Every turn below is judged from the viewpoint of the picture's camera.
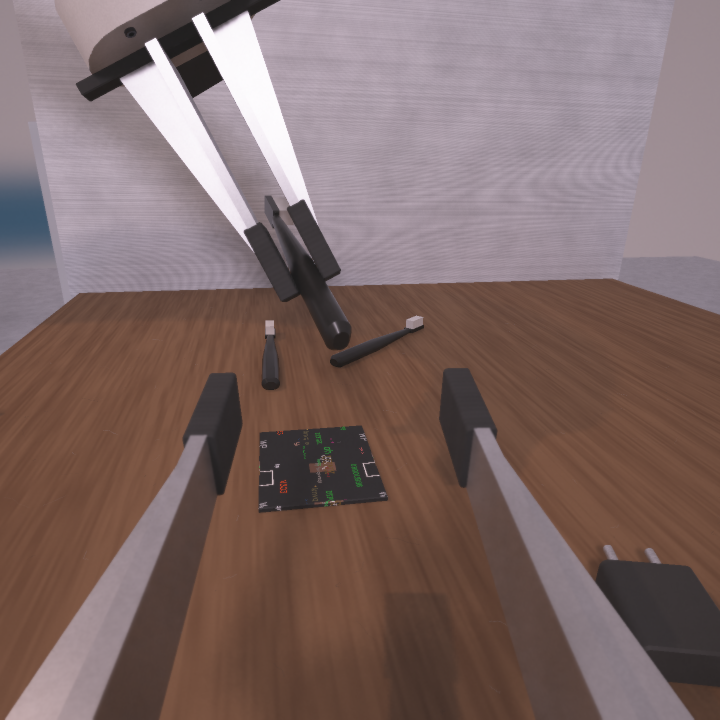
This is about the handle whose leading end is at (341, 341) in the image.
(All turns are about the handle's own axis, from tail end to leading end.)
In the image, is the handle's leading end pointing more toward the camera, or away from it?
toward
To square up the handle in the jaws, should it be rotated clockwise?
no
